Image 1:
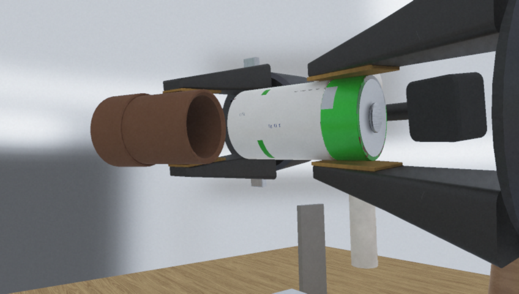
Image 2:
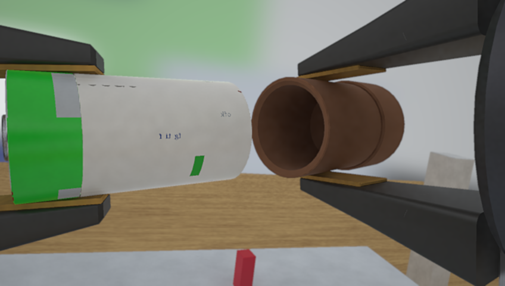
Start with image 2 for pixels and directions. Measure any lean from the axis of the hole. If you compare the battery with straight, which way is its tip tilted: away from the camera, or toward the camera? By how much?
Toward the camera, 12.1 degrees

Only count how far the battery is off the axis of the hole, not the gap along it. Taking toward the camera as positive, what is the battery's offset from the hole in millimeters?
-3.9 mm

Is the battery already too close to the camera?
No

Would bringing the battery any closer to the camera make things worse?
No
